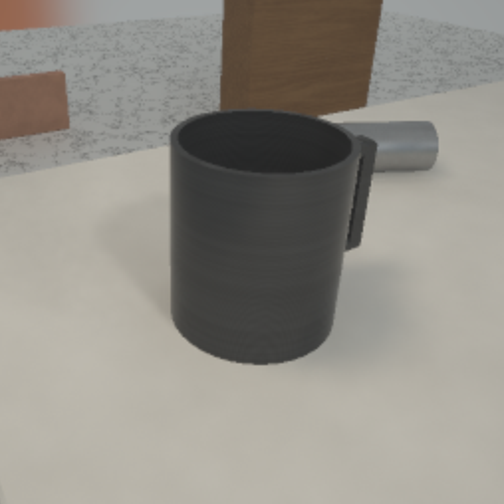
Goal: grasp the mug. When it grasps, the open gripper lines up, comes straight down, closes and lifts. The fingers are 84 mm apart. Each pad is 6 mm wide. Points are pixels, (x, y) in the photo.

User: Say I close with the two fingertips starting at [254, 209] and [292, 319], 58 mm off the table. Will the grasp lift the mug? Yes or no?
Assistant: Yes
